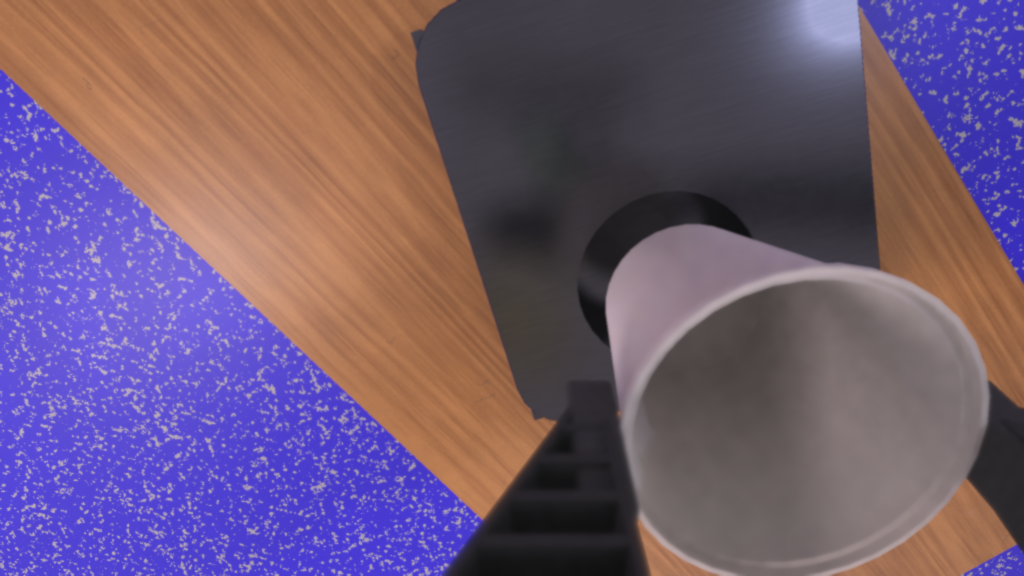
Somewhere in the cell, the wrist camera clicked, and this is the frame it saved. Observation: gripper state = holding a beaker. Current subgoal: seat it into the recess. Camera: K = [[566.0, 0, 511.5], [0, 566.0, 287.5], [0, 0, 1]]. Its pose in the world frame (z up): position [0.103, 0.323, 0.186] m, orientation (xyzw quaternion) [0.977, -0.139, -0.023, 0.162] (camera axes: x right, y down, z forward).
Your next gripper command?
It's lined up and straight, so push it straight in.
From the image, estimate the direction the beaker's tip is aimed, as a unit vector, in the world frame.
[0.00, 0.00, -1.00]
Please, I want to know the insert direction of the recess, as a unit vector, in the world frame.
[0.00, 0.00, -1.00]
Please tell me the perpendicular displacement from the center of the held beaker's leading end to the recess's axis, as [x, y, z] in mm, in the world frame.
[0.0, 0.0, 0.0]
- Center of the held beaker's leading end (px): x=685, y=302
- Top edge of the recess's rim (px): x=676, y=191
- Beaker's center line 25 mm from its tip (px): x=717, y=341
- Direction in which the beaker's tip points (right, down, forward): [0.00, -0.32, 0.95]
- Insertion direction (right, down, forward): [0.00, -0.32, 0.95]
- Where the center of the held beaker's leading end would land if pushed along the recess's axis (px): x=668, y=281
